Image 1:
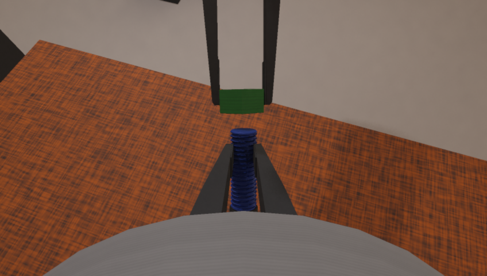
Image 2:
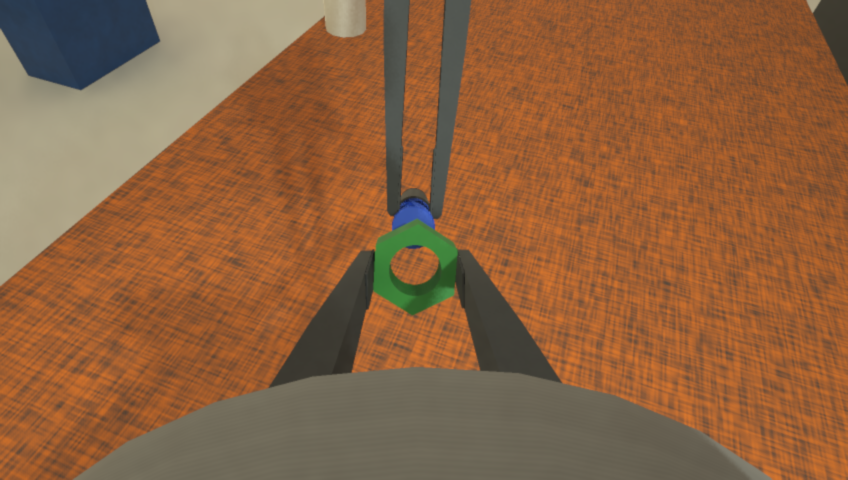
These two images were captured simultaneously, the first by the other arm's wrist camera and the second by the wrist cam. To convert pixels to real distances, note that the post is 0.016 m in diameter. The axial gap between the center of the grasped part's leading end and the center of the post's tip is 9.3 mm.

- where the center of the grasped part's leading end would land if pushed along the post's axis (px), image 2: [414, 256]
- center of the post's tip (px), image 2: [413, 228]

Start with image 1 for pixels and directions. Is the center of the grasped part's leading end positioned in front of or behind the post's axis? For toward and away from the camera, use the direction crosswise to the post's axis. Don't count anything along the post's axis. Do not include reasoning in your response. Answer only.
behind

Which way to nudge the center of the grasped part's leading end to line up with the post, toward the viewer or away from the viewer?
toward
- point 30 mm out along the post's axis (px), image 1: [243, 77]
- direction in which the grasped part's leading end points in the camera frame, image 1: [0.02, 0.98, 0.18]
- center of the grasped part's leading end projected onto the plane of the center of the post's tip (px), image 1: [242, 127]
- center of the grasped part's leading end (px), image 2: [414, 261]
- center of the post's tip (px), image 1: [243, 130]
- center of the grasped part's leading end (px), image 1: [242, 111]
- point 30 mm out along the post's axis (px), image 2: [413, 240]

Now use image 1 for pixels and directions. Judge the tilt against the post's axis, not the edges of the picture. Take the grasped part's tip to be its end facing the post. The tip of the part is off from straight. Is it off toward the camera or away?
toward
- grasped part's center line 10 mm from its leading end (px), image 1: [241, 95]
